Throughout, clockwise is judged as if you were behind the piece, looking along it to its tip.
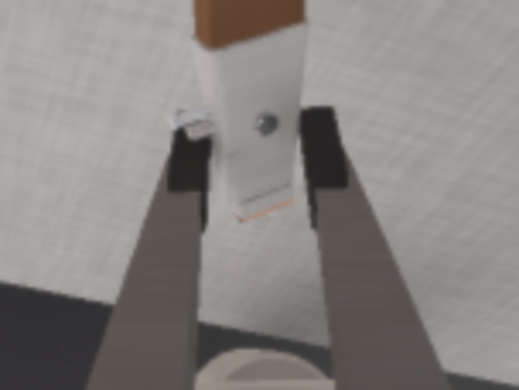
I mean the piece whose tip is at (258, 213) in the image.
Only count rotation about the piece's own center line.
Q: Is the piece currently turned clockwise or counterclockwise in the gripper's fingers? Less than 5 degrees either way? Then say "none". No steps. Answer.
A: Counterclockwise
